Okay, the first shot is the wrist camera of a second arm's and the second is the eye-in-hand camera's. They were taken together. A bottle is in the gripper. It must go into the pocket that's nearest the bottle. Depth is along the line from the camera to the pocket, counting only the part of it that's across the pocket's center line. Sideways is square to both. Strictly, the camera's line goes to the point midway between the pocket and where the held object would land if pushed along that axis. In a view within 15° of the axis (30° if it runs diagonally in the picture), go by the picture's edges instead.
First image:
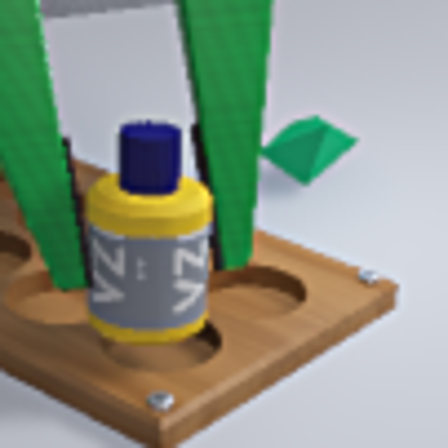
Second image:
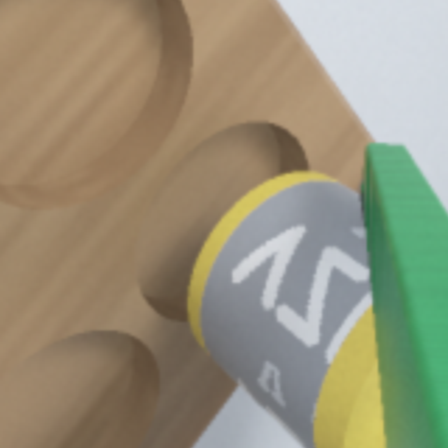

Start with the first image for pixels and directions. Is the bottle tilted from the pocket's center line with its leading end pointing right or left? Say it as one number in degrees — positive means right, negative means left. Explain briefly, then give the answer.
Leading end at [146, 324]
30 mm back along its center line: [149, 194]
If it were straight, that would be at [143, 198]
The difference has a component of 5.4 px right
At about 4.76 px/mm, that's 5.4 / 4.76 = 1.1 mm
Its back end leans asin(1.1 / 30) = 2° that way, so its leading end points left
Answer: -2
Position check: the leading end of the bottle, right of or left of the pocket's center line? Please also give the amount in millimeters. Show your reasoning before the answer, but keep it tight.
Leading end at [146, 324], pocket at [161, 340]
Gap along the axis ≈ 5.5 mm
Pushed straight in, it lands at [146, 345]
Its miss has a component of 14.5 px left
Scale that way ≈ 4.41 px/mm
Offset = 14.5 / 4.41 = 3.3 mm
Answer: 3.3 mm left
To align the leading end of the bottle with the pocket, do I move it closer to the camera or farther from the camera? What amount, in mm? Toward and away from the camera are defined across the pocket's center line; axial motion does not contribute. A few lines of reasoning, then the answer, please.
The first image: leading end at [146, 324], pocket at [161, 340]
The second image: leading end at [269, 261], pocket at [229, 223]
Let g be the gap along the axis, d the offset away from the first image's camera, and s the offset to the right in the first image
s ≈ -3.3 mm
In the first image it looks 3.5 mm out along the axis: 0.86 g + 0.5 d = 3.5
In the second image it looks 6.8 mm out along the axis: 0.76 g - 0.51 d - 0.41 s = 6.8
Solving: g = 5.5 mm, d = -2.5 mm
Answer: 2.5 mm farther
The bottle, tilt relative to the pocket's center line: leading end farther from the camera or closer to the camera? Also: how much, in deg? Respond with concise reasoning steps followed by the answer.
If it were straight, the bottle would be seen about 60° from end-on
It's seen about 65° from end-on
Its back end leans 65 - 60 = 5° farther from the camera, so its leading end points closer to the camera
Answer: 5 degrees closer
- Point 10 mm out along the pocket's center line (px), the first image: [160, 301]
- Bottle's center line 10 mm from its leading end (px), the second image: [318, 300]
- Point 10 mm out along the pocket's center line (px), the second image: [281, 260]
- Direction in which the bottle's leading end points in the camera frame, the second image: [-0.62, -0.31, 0.72]
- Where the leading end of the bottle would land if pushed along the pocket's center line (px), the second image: [241, 241]
